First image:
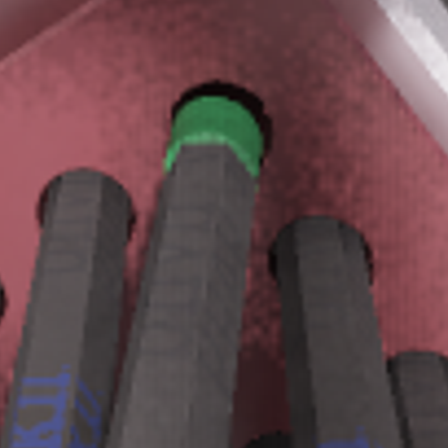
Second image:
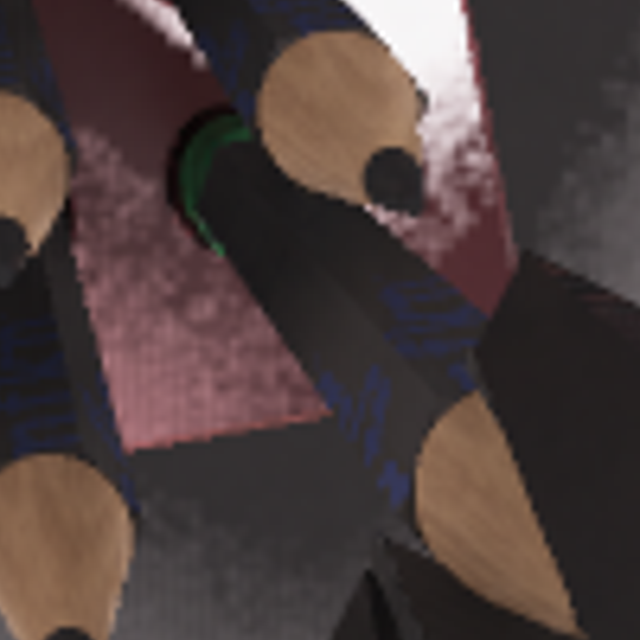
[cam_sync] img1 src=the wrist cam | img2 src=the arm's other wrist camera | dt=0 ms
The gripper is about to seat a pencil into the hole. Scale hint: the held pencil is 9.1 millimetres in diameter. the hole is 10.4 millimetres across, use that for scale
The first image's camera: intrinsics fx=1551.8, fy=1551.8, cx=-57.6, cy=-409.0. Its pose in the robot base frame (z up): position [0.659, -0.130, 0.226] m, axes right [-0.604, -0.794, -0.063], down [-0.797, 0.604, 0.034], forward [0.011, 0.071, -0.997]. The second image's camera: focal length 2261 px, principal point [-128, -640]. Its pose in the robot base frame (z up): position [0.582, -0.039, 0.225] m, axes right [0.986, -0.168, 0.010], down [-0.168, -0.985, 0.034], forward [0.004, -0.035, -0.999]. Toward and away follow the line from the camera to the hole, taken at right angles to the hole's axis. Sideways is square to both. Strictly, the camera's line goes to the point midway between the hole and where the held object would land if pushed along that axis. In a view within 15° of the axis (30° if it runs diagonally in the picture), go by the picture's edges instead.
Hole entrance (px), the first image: [219, 130]
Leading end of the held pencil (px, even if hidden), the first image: [217, 133]
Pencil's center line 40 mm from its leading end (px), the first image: [176, 386]
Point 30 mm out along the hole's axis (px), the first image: [223, 289]
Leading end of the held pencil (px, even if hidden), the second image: [242, 177]
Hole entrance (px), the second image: [239, 179]
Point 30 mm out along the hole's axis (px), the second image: [316, 317]
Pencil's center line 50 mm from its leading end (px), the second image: [378, 334]
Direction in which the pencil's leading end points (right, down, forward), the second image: [0.02, 0.20, 0.98]
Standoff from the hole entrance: 0.5 mm
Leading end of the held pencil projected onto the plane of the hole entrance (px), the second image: [241, 175]
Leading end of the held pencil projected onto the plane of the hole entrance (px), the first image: [217, 130]
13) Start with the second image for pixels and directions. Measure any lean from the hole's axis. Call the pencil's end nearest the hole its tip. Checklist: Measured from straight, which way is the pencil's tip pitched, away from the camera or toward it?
The tip is pitched 6° away from the camera.
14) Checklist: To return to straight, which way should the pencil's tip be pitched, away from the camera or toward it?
The tip should be pitched 6° toward the camera.
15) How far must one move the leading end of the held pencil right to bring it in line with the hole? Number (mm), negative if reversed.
-0.2
